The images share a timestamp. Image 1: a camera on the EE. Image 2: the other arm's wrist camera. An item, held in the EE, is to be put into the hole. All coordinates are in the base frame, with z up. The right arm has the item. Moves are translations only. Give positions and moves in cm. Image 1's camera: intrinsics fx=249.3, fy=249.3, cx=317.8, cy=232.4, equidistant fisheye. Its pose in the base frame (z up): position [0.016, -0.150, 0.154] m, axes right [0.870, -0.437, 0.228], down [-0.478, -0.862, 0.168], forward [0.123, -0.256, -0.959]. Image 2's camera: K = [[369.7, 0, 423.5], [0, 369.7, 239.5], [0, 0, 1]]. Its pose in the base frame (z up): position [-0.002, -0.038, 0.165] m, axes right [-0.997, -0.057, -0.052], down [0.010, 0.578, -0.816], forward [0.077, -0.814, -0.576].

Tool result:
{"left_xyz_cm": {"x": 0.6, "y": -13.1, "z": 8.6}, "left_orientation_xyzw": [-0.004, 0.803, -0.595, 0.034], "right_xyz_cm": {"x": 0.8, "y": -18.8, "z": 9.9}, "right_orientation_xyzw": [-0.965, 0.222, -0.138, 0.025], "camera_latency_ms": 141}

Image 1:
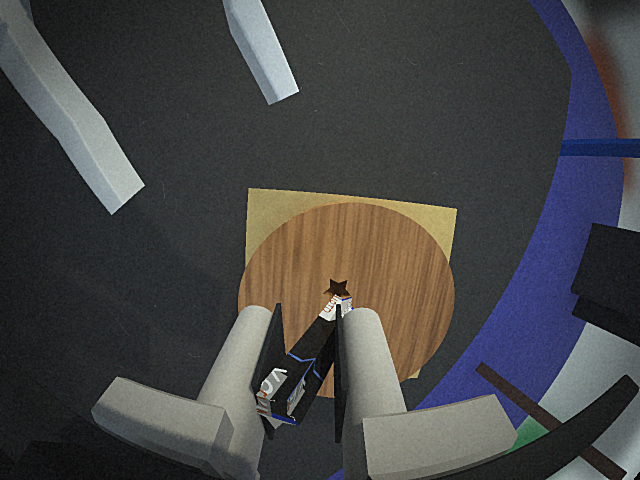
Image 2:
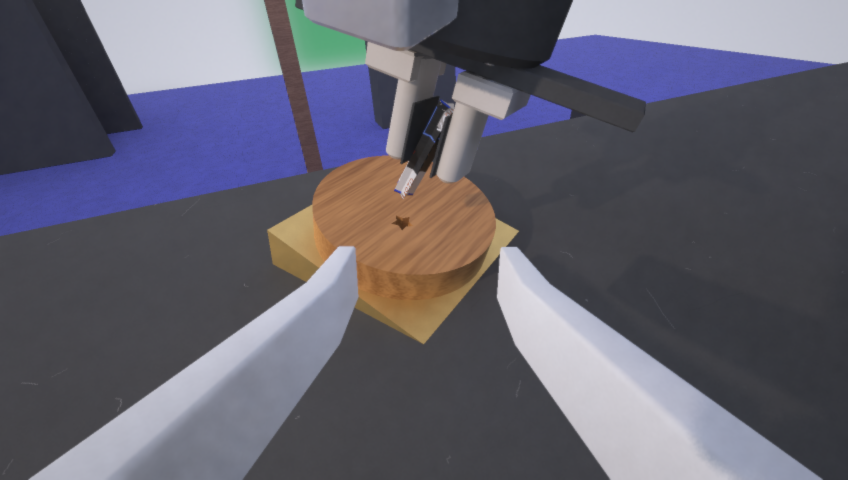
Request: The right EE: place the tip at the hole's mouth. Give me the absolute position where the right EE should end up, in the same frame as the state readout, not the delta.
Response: {"x": 1.1, "y": -19.3, "z": 7.8}
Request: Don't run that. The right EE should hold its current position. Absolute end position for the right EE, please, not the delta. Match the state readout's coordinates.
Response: {"x": 0.8, "y": -18.8, "z": 9.9}
